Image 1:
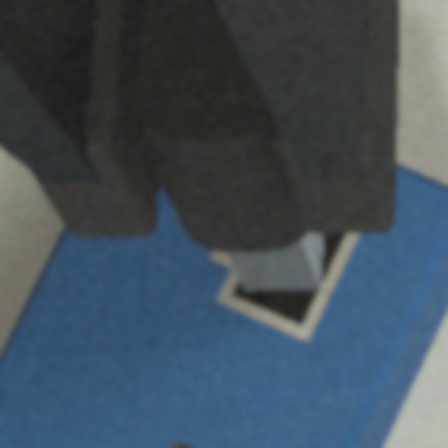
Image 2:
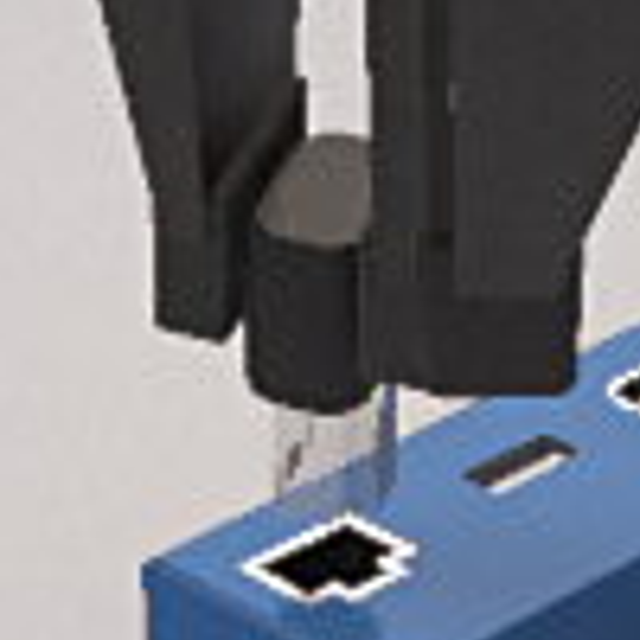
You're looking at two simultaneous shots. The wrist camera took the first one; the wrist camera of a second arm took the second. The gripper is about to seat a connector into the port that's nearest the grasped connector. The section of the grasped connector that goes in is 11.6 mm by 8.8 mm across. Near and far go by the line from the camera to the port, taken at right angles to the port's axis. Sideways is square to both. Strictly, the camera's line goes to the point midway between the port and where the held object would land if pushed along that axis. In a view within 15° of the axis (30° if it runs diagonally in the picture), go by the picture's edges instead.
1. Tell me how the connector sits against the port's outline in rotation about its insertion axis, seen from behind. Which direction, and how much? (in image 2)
Counterclockwise, 25 degrees
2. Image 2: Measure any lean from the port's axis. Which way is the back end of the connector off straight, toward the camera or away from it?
Toward the camera, by 10°.
